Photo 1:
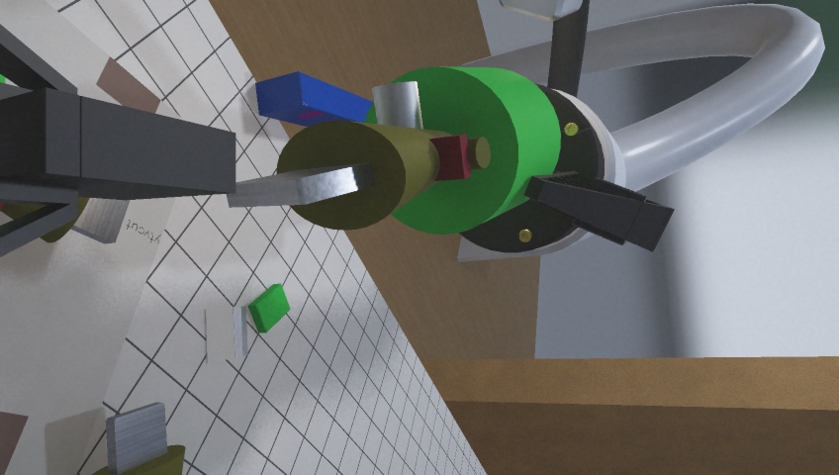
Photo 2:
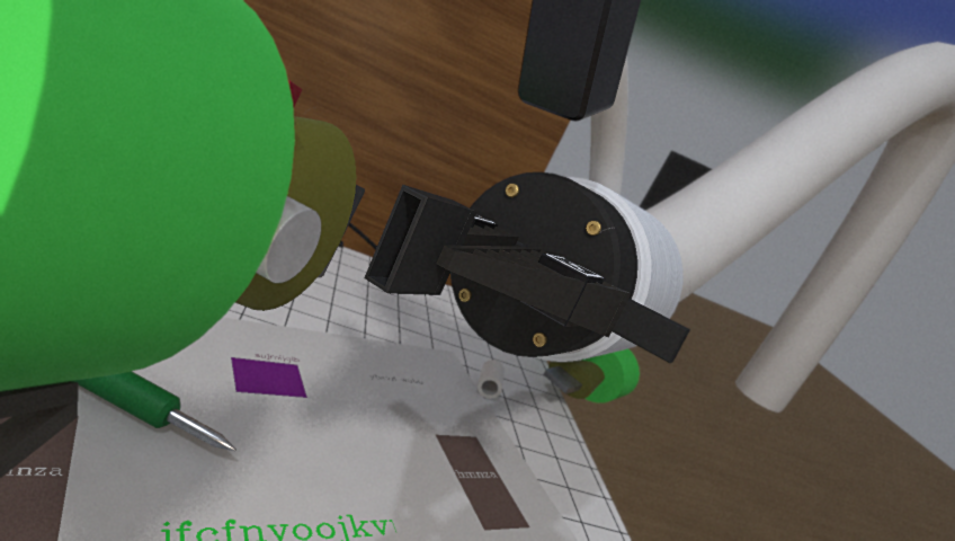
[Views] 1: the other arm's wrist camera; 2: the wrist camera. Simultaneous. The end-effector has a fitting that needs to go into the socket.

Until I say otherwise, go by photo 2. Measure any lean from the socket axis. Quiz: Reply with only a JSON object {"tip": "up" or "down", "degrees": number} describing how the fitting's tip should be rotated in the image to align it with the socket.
{"tip": "up", "degrees": 3}

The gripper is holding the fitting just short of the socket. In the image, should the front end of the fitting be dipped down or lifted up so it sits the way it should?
up

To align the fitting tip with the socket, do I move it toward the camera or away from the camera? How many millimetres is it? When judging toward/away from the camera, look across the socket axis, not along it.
2.5 mm toward

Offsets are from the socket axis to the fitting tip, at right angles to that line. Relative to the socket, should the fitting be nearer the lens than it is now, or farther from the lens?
Nearer

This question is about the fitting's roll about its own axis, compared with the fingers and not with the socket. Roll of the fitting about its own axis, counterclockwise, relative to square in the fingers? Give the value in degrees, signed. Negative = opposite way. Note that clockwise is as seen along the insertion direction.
-26

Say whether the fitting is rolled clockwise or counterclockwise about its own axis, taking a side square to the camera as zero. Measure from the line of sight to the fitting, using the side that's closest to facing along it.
Clockwise

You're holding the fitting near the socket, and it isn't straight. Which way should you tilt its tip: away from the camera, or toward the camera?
toward

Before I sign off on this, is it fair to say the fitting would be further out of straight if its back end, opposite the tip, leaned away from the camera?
No
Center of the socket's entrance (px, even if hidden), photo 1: [178, 169]
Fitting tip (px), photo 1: [259, 194]
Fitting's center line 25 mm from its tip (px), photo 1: [352, 173]
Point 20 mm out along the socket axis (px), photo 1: [274, 183]
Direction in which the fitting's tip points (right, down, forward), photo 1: [-0.57, 0.26, -0.78]
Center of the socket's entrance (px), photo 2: [394, 238]
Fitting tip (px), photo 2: [336, 229]
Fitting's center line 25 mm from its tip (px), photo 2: [271, 211]
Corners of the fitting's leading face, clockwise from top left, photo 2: [348, 183], [365, 191], [323, 275], [307, 266]
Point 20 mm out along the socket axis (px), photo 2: [335, 228]
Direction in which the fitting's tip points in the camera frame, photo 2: [0.22, 0.05, 0.97]
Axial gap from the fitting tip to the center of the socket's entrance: 17.2 mm
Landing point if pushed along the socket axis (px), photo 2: [385, 237]
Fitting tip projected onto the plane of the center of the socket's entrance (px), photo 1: [175, 185]
